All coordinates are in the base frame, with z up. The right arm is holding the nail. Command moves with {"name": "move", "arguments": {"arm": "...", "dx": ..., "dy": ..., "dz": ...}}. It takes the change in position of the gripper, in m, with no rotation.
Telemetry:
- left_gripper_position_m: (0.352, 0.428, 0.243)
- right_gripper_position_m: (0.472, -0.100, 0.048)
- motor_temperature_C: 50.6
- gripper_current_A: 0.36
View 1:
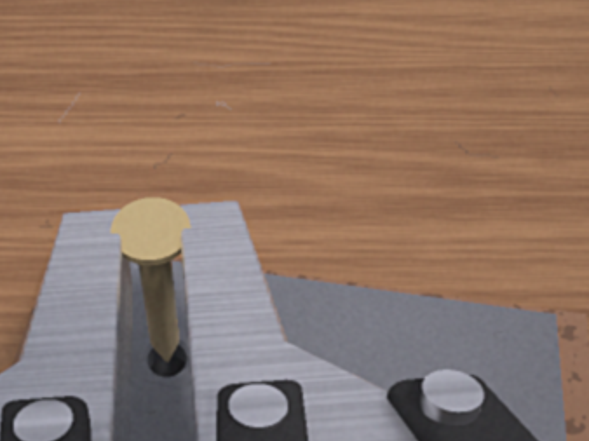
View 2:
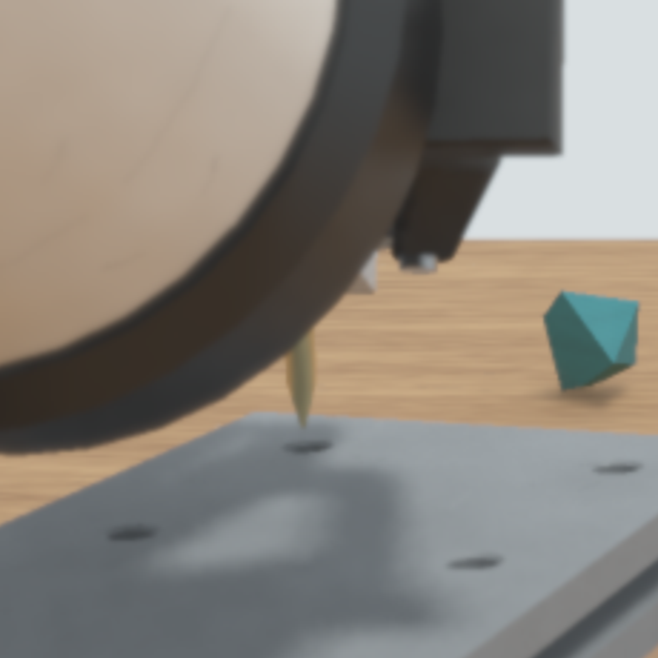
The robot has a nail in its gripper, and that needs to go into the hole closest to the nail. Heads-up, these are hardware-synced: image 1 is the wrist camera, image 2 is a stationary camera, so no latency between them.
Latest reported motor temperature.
50.6 C
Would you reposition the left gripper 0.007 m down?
{"name": "move", "arguments": {"arm": "left", "dx": 0.000, "dy": 0.000, "dz": -0.007}}
